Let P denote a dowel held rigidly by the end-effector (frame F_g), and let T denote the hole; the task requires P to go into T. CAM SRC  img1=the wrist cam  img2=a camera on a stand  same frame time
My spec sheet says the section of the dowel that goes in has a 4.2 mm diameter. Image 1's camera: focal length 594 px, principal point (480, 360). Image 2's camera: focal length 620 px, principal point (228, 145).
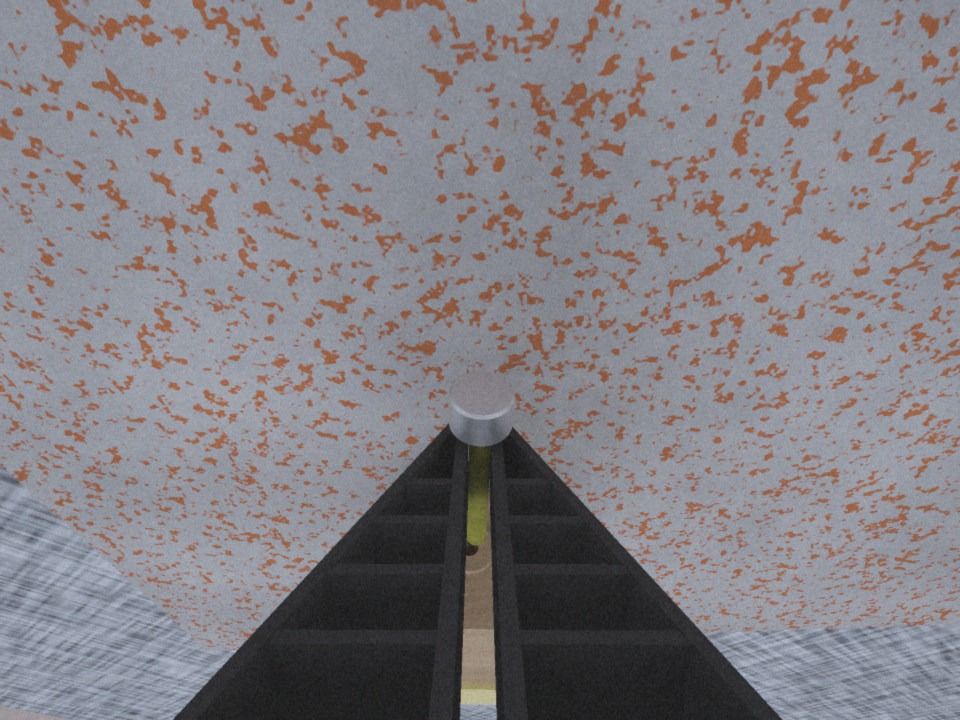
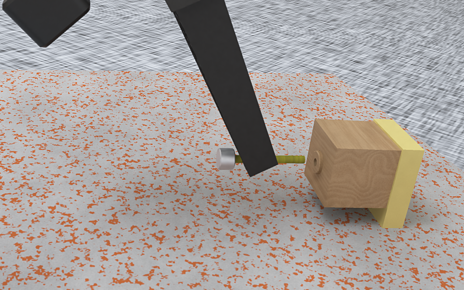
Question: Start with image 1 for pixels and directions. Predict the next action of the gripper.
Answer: Move the dowel 1.5 mm left and 0.7 mm farther from the camera. Then slide it straight in.
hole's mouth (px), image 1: (469, 546)
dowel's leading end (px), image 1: (476, 536)
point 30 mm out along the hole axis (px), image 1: (473, 470)
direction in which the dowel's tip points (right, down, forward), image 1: [-0.02, 0.73, 0.69]
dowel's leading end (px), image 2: (303, 159)
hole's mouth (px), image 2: (315, 162)
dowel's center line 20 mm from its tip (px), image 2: (267, 159)
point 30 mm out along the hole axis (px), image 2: (260, 160)
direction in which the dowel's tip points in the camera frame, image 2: [0.97, 0.01, 0.22]
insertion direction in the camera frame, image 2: [0.98, 0.03, 0.22]
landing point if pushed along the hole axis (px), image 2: (314, 159)
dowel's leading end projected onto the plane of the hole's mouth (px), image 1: (475, 550)

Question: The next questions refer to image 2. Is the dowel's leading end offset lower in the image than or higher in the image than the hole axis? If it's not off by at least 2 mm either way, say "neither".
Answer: neither

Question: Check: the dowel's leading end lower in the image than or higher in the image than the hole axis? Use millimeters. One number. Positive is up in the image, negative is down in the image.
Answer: 1.3
